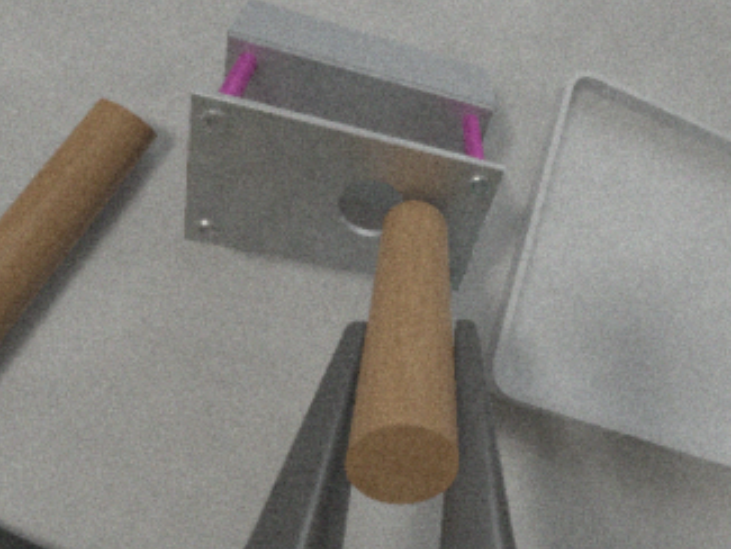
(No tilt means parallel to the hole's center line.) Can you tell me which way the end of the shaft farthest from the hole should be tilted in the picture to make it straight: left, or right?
Right
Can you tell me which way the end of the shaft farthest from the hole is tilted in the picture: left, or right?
Left
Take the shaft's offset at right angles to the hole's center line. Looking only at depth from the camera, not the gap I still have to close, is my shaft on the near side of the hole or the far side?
It's on the far side.
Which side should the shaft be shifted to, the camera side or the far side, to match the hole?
The camera side, 3.5 mm.
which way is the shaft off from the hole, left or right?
right
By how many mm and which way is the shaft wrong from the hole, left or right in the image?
11.2 mm right
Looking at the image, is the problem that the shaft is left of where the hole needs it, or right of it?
It's right of it.
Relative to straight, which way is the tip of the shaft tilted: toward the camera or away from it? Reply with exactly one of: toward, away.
away
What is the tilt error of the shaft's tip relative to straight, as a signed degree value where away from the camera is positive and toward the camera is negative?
+9°
